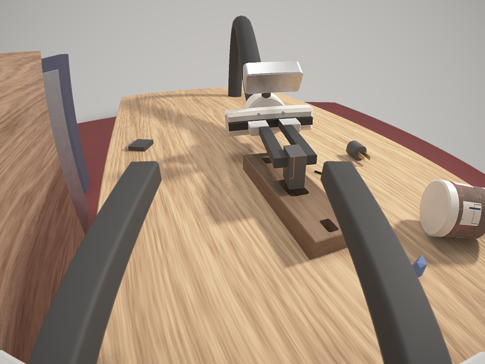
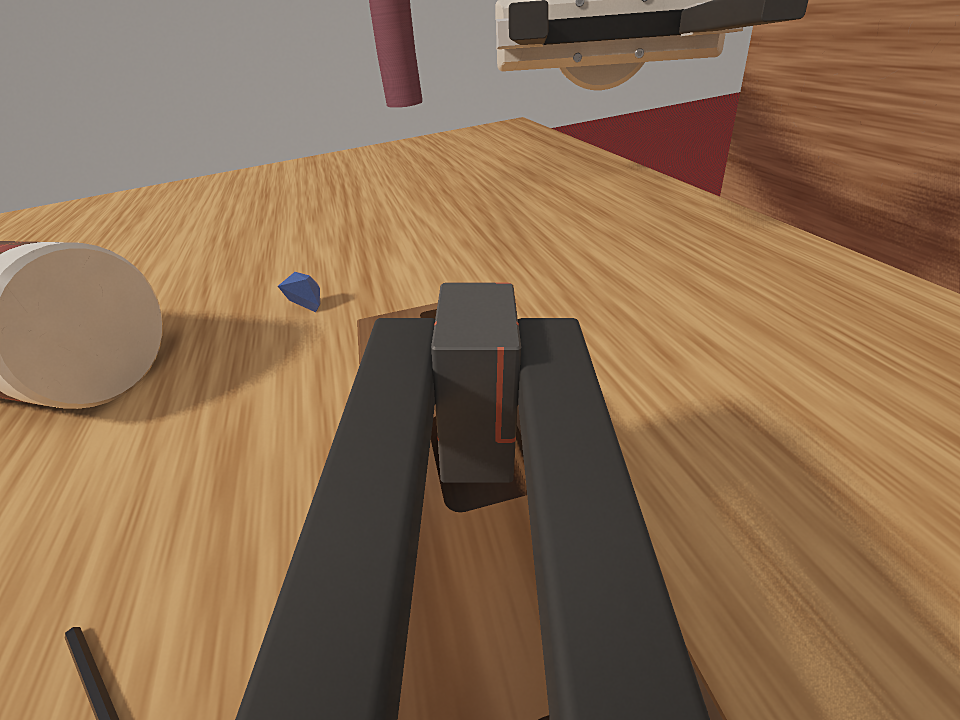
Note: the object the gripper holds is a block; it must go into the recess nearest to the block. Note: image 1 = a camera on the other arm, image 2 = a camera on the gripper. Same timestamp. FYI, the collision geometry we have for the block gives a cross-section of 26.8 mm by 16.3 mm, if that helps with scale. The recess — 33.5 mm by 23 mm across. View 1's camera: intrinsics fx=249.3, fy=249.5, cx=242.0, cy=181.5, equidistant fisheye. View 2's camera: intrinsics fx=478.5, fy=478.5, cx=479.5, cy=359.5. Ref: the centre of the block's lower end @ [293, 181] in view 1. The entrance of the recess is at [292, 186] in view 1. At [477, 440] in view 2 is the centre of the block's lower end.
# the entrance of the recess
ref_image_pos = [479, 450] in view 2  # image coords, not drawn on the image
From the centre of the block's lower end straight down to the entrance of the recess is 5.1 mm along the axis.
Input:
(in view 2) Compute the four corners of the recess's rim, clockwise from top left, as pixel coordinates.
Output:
[425, 417], [505, 398], [545, 490], [447, 516]
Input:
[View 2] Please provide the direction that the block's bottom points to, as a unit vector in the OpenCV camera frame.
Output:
[0.00, 0.82, 0.58]
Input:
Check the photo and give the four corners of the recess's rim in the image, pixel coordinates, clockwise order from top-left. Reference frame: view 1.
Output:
[276, 180], [294, 177], [310, 193], [290, 197]
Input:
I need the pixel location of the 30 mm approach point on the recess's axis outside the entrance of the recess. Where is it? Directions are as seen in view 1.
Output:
[297, 160]
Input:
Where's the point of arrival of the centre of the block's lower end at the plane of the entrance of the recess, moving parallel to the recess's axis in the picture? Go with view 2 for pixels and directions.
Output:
[479, 454]
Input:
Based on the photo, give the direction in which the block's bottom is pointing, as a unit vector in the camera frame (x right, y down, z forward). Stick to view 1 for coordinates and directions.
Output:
[0.06, 0.84, 0.54]
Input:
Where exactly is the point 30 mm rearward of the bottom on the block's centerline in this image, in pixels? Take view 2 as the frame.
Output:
[476, 337]
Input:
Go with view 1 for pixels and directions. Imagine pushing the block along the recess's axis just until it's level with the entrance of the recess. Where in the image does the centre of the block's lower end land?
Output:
[292, 186]
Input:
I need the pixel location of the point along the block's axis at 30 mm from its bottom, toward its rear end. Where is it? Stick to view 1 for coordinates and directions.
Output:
[294, 156]
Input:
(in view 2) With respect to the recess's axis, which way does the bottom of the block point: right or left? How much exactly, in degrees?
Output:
Left, 6 deg
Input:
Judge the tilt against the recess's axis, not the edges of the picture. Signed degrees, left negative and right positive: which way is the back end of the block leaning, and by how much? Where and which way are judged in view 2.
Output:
+6°
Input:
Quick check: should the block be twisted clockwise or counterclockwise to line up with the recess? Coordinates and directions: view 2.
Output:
counterclockwise
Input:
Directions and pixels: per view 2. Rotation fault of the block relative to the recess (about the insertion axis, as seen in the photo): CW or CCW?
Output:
CW
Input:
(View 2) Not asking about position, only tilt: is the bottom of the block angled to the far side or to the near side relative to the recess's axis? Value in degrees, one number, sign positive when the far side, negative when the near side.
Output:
-1
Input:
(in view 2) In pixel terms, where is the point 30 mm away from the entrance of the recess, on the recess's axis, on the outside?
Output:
[464, 355]
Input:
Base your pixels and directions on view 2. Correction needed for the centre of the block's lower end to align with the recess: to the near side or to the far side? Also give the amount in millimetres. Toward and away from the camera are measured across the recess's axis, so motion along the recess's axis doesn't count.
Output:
Far side, 1.4 mm
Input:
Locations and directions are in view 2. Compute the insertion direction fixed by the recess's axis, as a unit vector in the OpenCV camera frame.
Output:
[0.11, 0.79, 0.60]
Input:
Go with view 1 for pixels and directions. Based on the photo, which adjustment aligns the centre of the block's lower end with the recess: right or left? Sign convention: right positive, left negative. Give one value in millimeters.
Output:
0.4
